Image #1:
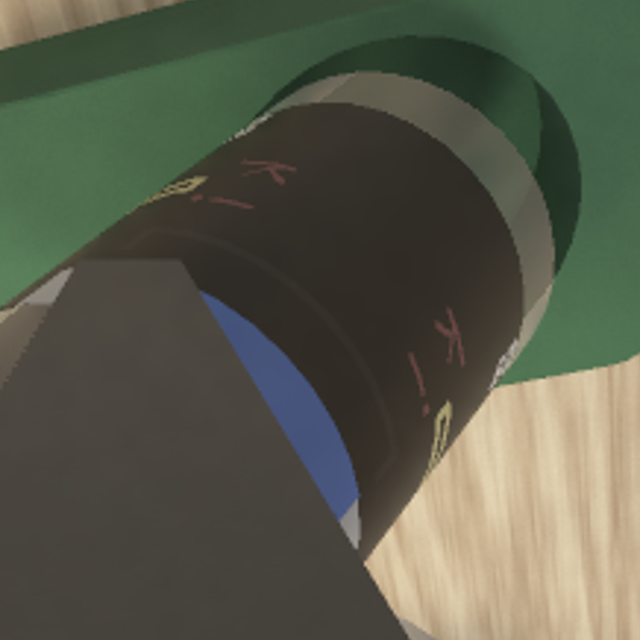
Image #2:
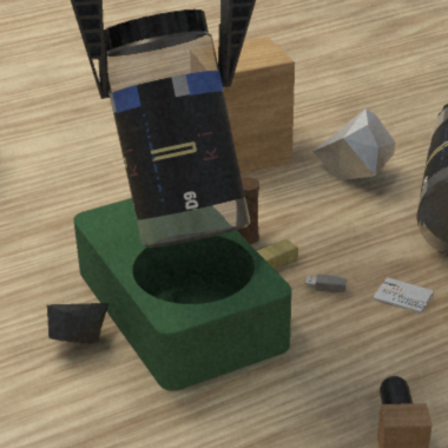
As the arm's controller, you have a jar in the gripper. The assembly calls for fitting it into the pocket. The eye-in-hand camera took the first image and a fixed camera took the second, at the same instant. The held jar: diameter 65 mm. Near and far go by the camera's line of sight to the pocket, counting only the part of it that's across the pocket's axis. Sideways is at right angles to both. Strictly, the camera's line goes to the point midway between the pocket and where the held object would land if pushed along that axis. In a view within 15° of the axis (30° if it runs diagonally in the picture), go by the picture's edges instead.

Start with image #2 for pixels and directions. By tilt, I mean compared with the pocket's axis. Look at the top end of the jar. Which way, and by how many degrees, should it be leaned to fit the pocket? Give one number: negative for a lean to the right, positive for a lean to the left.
-9.9°

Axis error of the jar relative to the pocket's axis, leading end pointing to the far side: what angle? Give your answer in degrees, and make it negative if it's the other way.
-30.0

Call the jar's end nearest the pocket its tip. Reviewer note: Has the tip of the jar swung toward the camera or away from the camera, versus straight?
The tip has swung 30.0° toward the camera.

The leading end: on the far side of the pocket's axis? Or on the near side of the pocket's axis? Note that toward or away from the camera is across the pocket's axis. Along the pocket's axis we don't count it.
Far side

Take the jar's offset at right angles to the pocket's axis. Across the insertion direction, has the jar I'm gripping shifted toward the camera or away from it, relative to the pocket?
It has shifted away from the camera.
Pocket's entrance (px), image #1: (394, 222)
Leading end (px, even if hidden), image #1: (384, 242)
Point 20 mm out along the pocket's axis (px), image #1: (408, 265)
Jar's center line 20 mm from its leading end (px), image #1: (337, 290)
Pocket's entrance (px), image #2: (193, 267)
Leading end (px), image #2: (197, 236)
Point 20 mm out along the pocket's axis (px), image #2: (192, 239)
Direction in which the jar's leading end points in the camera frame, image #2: [0.21, 0.97, 0.14]
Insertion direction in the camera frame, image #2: [0.02, 0.79, 0.62]
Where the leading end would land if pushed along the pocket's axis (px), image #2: (197, 261)
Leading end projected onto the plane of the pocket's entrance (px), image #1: (373, 204)
